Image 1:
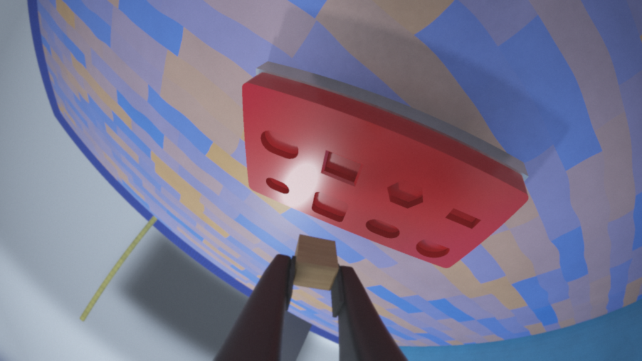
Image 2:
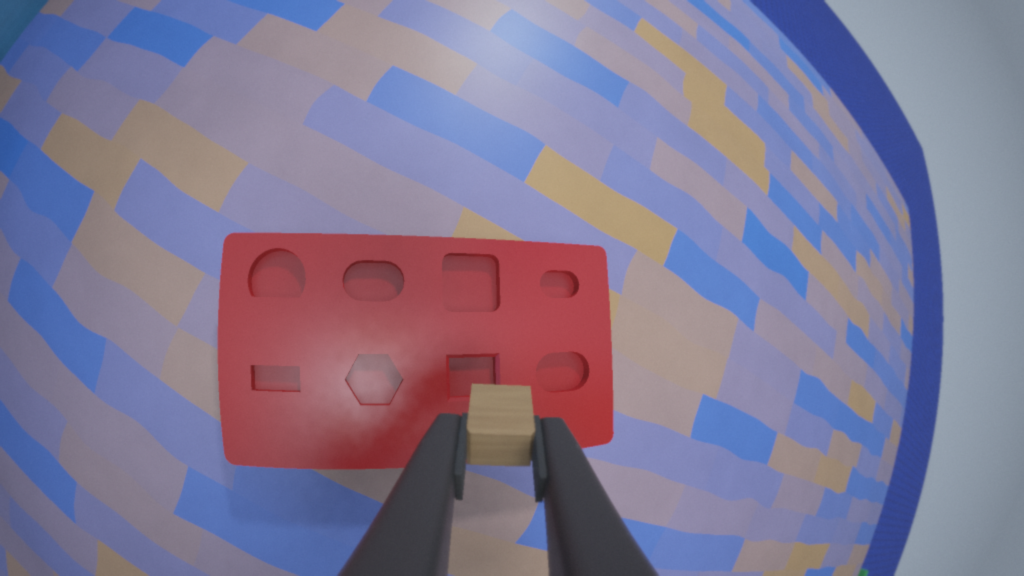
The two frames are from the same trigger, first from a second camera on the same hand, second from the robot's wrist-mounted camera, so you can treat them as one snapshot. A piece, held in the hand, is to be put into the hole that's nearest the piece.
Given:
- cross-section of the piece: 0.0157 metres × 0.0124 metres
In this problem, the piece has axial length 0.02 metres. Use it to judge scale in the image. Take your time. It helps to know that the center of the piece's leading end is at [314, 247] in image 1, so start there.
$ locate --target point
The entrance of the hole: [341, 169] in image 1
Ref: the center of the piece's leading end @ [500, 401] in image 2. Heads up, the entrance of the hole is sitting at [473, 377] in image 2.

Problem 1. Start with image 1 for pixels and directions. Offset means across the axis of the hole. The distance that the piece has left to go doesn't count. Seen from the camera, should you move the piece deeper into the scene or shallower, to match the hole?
Deeper

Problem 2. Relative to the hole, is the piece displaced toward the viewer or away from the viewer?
Toward the viewer

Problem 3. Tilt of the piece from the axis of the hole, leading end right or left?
left

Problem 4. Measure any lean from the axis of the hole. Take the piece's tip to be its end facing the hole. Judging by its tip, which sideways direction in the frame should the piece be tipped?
Right

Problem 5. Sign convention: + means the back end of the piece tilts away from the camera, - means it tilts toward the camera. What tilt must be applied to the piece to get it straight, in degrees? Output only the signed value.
+31

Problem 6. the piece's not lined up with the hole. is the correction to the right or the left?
to the left

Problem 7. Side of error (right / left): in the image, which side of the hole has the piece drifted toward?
Right

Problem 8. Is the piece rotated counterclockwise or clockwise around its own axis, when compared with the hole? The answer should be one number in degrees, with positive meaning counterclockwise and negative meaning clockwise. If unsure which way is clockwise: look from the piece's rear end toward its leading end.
0
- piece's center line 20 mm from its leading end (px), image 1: [314, 278]
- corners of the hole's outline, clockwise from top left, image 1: [327, 152], [360, 165], [353, 184], [323, 172]
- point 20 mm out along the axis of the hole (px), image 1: [329, 192]
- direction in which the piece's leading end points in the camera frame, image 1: [-0.02, -0.35, 0.94]
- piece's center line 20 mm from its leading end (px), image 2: [499, 450]
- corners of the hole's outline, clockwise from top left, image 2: [449, 358], [496, 356], [497, 395], [450, 398]
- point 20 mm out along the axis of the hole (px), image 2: [486, 381]
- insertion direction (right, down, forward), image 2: [-0.32, 0.14, 0.94]
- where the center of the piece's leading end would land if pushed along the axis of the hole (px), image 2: [461, 383]
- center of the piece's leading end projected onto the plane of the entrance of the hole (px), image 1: [350, 169]

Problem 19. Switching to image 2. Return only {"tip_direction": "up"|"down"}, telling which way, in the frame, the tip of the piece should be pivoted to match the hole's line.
{"tip_direction": "down"}

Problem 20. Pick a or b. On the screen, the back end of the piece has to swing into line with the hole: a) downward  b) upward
b
